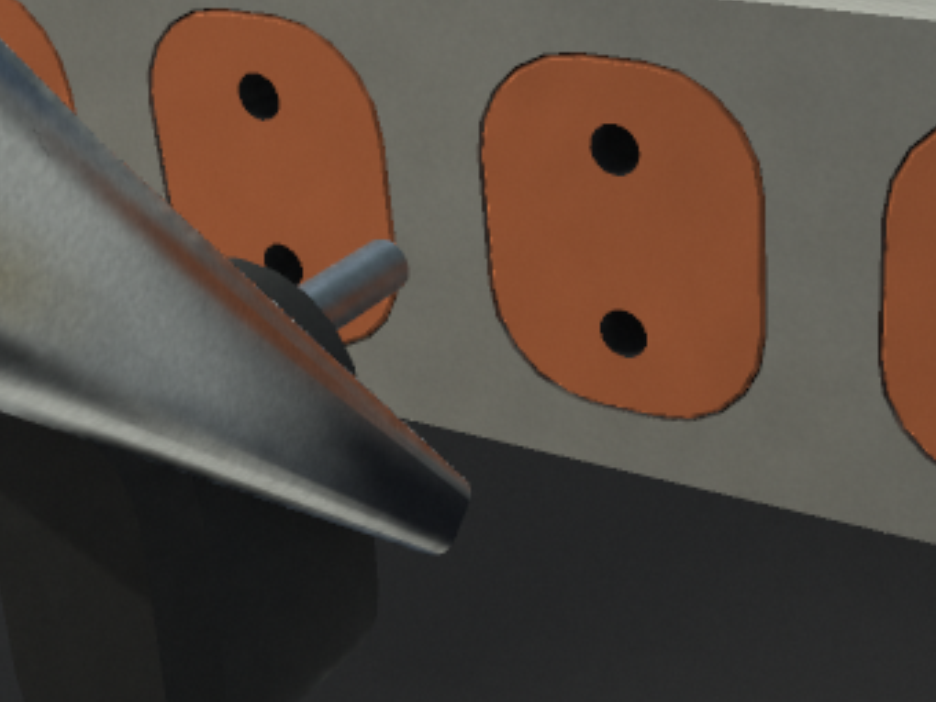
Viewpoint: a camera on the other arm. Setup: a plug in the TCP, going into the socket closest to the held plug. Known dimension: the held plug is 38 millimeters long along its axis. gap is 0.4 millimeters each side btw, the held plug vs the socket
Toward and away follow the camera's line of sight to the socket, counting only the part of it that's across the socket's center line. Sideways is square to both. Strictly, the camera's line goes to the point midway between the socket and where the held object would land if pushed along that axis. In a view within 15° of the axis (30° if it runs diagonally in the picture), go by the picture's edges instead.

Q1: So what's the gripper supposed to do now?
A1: Swing the plug's tail end 2° down in the image and 3° farther from the camera, pivoting on its tip. Move the plug 4 mm down in the image. Then guide it straight in.
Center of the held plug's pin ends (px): (397, 372)
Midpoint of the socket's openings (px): (619, 244)
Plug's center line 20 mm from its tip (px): (246, 482)
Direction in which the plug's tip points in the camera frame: [0.48, -0.39, 0.79]
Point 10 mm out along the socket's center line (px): (568, 288)
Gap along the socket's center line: 33 mm
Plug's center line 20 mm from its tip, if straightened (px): (246, 498)
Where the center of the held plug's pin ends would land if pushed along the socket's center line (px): (588, 213)
